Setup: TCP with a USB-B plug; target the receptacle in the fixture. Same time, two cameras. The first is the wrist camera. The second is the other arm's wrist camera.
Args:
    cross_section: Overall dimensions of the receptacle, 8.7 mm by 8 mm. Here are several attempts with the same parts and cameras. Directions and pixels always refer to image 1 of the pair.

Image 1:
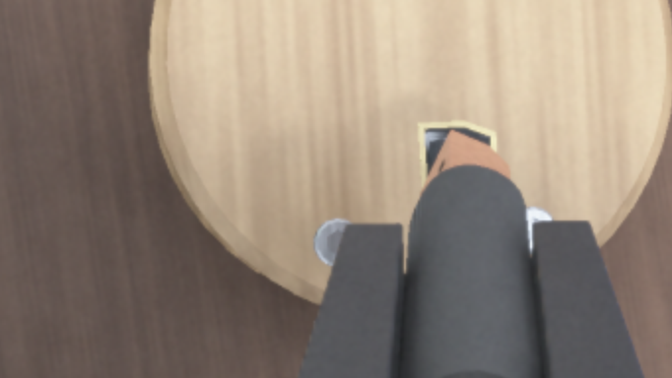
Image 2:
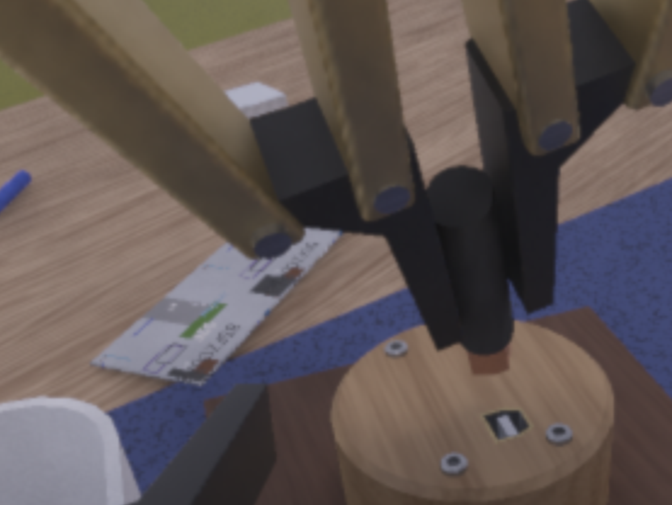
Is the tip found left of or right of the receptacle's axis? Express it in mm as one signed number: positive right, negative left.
-3.5
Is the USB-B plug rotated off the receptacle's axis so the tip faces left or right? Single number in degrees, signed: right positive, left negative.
11
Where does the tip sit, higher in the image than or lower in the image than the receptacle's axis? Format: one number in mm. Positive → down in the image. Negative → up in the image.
1.7
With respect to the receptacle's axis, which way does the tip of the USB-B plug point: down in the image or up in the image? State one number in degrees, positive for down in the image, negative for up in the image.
-23

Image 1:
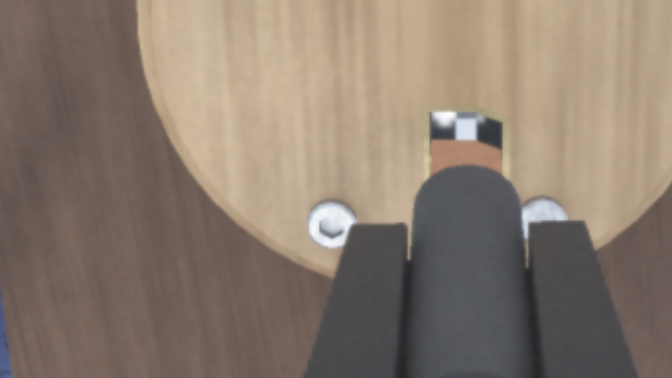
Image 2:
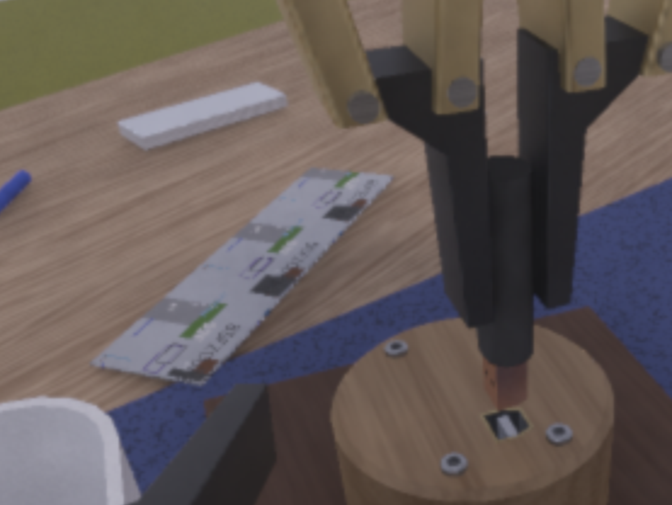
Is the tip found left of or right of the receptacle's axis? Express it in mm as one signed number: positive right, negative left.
0.0
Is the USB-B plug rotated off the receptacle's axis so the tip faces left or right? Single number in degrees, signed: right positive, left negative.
0
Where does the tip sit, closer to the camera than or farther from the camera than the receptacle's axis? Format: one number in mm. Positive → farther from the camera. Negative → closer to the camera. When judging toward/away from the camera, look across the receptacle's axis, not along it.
0.0
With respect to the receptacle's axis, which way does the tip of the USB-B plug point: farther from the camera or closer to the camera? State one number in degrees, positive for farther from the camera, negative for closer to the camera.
0

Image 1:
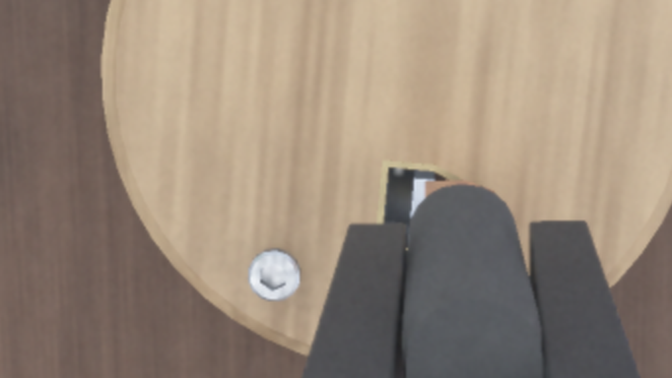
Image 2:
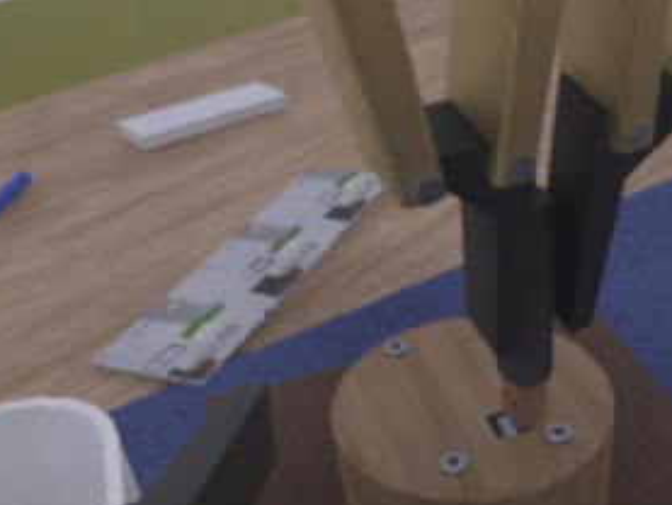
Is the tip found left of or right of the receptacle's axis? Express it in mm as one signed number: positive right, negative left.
4.1
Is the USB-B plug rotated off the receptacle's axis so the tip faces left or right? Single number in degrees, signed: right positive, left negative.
0
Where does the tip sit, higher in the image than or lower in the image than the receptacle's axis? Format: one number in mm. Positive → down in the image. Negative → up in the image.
0.4
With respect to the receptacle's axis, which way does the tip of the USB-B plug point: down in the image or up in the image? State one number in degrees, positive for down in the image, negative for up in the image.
0
